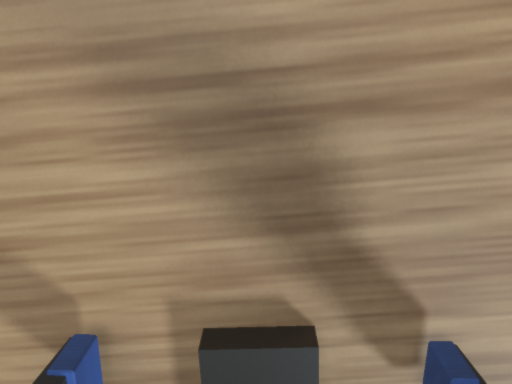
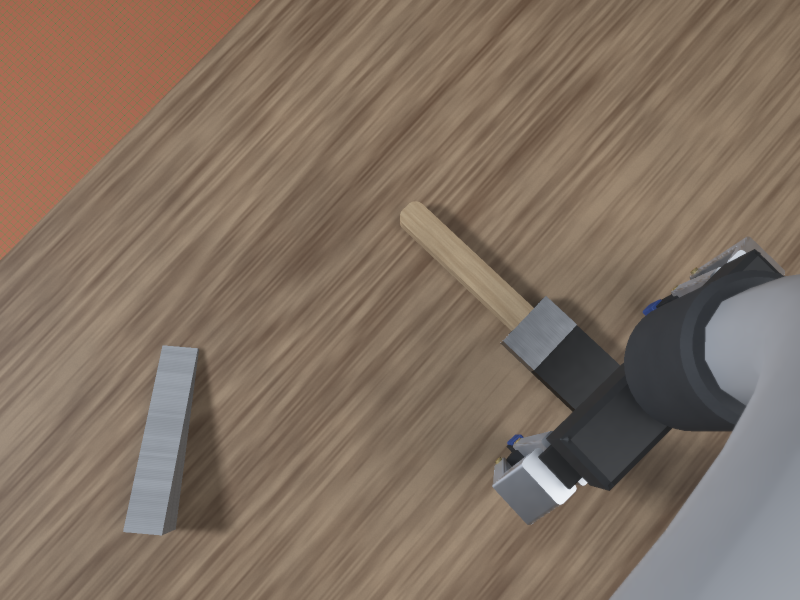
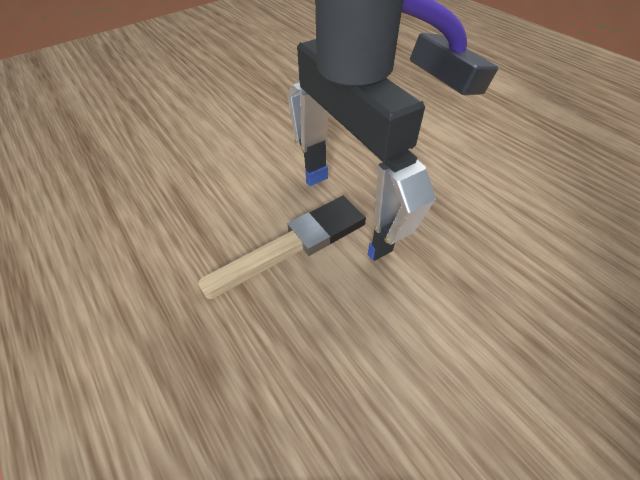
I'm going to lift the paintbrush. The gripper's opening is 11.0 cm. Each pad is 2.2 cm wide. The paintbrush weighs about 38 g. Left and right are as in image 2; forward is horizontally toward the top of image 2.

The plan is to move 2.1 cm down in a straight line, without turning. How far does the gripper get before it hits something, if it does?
About 0.9 cm
